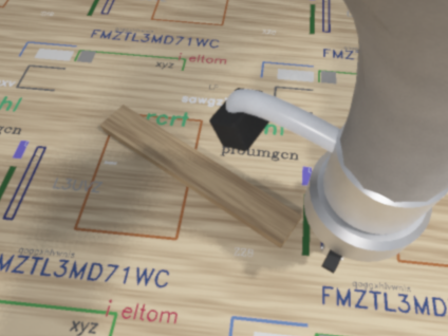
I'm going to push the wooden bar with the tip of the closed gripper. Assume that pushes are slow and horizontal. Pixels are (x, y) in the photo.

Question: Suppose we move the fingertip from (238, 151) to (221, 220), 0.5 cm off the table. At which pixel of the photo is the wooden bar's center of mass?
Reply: (195, 170)

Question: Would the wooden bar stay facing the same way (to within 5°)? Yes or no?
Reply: No
